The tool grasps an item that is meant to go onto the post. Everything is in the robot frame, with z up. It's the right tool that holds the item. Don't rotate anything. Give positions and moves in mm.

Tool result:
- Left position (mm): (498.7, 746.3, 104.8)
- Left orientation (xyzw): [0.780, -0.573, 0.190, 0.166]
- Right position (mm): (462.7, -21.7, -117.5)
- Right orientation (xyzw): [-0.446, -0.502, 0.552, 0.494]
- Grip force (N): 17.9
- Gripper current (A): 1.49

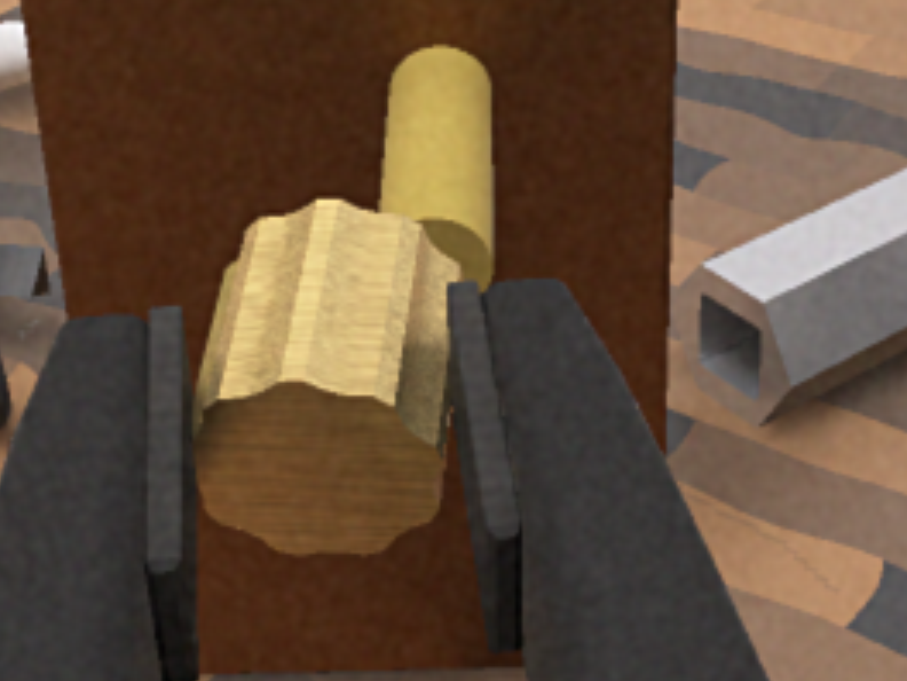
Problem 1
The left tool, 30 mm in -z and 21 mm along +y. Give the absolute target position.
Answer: (498.7, 767.3, 74.8)
